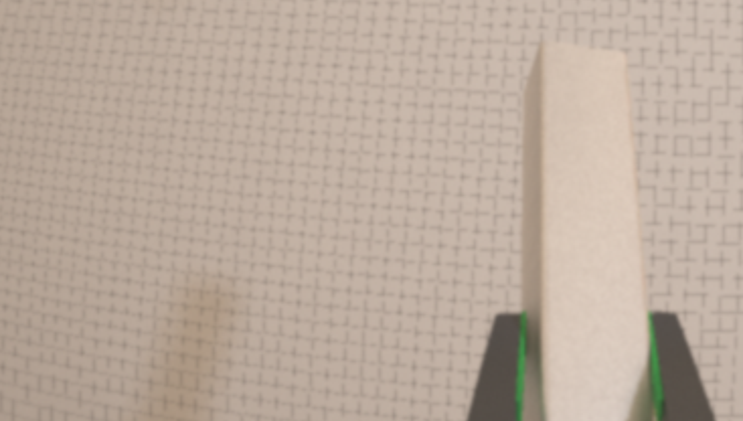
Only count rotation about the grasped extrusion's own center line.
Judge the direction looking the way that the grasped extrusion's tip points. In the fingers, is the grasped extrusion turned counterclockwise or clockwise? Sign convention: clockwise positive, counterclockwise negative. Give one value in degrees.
14
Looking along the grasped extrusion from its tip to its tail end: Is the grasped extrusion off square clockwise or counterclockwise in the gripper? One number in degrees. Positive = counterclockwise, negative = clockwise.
14
